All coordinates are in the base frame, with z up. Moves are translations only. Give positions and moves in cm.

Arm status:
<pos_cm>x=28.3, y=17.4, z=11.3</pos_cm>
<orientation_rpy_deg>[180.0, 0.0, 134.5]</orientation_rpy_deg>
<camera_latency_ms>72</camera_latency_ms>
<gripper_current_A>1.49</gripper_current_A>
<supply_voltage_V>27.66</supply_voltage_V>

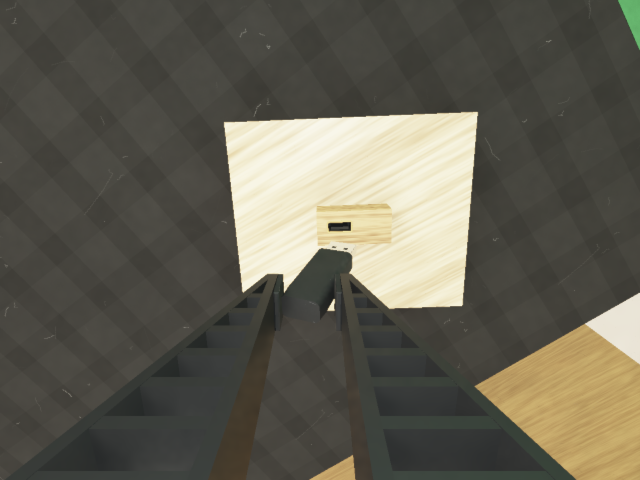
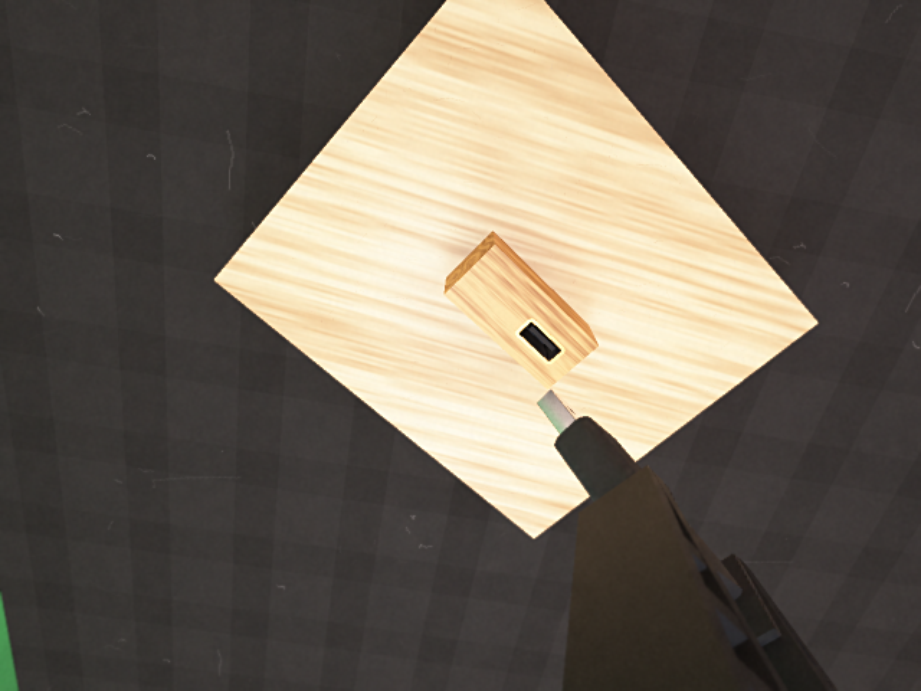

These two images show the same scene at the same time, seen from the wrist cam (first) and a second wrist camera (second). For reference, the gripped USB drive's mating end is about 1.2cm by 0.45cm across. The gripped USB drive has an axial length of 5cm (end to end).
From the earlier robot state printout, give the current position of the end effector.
x=28.3, y=17.4, z=11.3

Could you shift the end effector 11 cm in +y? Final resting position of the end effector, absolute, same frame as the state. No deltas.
x=28.3, y=28.4, z=11.3
